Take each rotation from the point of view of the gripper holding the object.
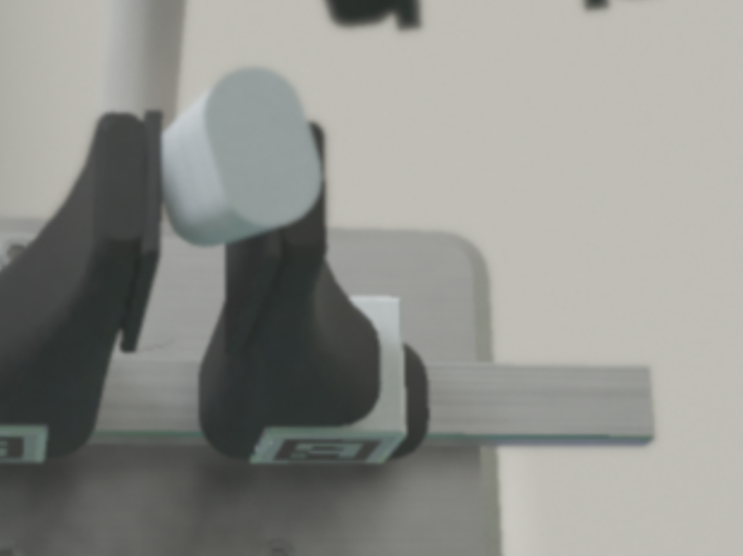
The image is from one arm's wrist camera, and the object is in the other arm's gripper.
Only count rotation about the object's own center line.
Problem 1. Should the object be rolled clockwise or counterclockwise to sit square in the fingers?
Counterclockwise

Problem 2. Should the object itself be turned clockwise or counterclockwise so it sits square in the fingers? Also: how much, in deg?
Counterclockwise, 18°
